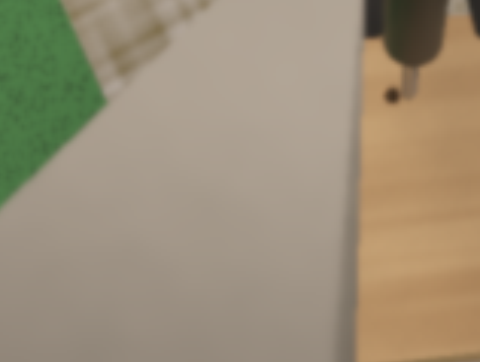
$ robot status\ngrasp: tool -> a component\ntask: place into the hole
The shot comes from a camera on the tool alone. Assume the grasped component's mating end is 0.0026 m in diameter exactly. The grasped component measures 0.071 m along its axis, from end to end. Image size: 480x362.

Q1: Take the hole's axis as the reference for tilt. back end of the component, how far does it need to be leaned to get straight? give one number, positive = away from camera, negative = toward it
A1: -2.4°

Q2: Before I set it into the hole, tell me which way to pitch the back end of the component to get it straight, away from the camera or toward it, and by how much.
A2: Toward the camera by 2.4°

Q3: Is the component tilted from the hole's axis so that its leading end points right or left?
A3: left

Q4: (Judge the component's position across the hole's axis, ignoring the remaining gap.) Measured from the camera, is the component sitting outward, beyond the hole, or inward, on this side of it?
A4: Inward

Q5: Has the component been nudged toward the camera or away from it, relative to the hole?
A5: Toward it

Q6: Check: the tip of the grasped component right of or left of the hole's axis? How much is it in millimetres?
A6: 2.6 mm right

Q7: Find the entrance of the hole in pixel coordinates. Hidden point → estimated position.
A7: (391, 94)

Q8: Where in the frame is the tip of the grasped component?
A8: (408, 100)

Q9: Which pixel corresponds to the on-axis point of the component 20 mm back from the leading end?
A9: (411, 52)

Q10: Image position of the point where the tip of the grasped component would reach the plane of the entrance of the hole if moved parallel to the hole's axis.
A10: (409, 125)
